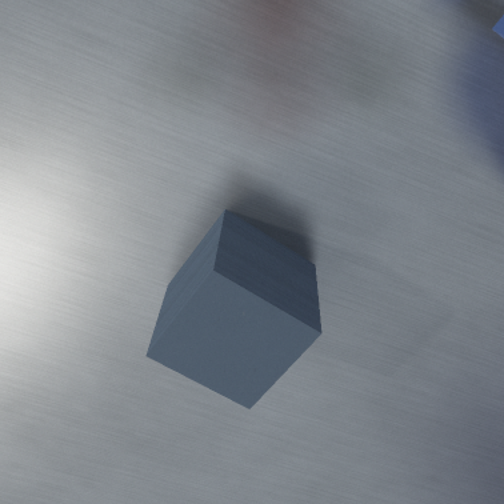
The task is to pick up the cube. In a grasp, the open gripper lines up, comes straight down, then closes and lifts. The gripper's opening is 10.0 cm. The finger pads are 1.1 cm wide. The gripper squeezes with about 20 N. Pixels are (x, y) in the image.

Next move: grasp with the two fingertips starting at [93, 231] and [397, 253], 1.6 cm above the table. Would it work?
No.
